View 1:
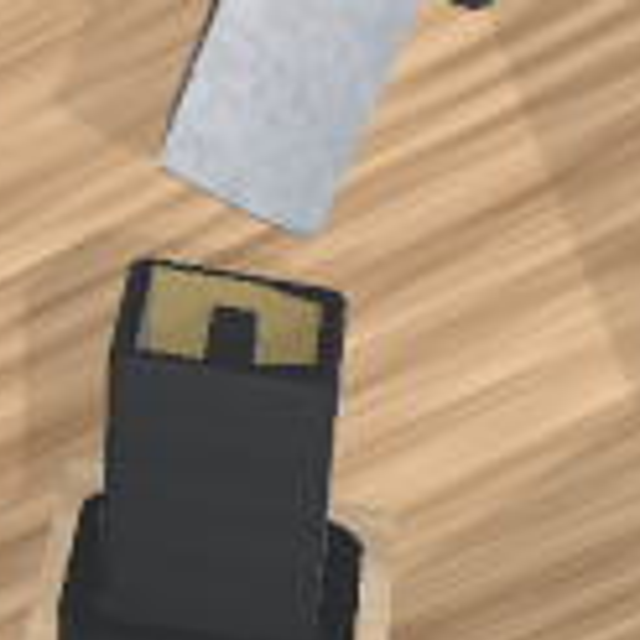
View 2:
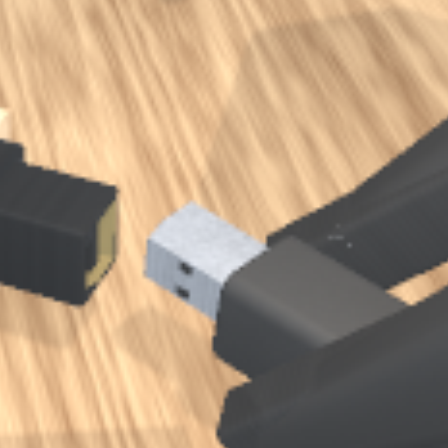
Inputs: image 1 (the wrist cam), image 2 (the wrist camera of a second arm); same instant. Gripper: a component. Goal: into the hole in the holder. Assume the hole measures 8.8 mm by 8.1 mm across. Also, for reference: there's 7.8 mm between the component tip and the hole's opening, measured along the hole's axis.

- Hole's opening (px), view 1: [231, 320]
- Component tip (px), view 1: [240, 180]
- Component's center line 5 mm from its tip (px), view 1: [285, 70]
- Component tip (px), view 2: [165, 241]
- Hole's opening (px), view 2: [101, 247]
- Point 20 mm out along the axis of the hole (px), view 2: [268, 294]
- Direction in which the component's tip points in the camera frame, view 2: [-0.66, -0.46, 0.60]
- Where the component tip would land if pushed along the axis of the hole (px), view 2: [101, 224]
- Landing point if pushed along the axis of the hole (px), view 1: [228, 354]

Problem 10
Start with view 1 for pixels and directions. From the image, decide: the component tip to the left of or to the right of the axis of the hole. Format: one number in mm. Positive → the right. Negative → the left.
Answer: 0.0

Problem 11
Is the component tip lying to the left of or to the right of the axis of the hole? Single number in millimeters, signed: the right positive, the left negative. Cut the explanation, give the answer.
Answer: 0.0

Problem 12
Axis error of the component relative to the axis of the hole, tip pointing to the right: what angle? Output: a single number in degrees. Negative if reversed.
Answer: -19

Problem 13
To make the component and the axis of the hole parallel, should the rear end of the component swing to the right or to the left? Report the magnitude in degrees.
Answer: Left, 19 deg

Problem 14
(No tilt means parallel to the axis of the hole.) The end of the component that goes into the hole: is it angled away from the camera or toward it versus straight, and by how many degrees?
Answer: Toward the camera, 3°

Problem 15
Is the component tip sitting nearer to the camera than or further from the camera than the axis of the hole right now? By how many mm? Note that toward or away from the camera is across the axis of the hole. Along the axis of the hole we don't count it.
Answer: Nearer, 3.6 mm
